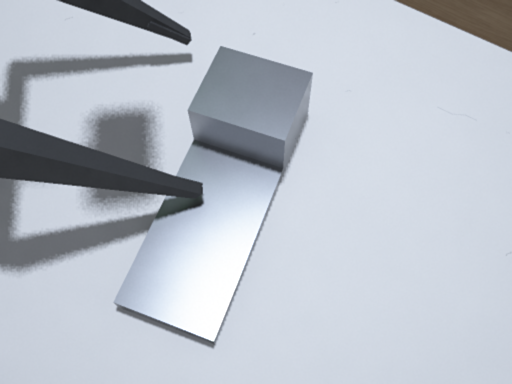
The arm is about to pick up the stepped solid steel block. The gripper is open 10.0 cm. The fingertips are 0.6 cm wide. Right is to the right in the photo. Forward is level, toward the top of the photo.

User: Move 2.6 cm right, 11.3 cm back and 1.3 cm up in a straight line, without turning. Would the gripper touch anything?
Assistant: Yes
